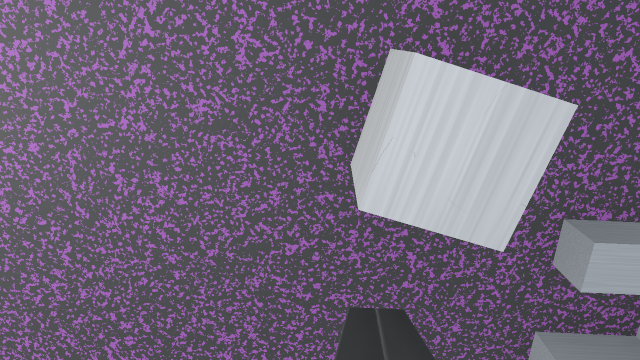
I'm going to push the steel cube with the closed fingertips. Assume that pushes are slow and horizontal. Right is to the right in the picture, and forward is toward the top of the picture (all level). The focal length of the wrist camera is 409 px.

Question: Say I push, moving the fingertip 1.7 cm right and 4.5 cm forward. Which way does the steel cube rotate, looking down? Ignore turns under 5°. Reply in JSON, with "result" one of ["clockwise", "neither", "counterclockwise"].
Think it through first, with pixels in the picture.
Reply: The push goes from [374, 322] to [465, 139].
In the picture, it goes mostly up.
The center of mass is at [441, 140].
The push's line passes right of the center of mass.
Pushing up, right of the center of mass, turns it counterclockwise.
Answer: {"result": "counterclockwise"}
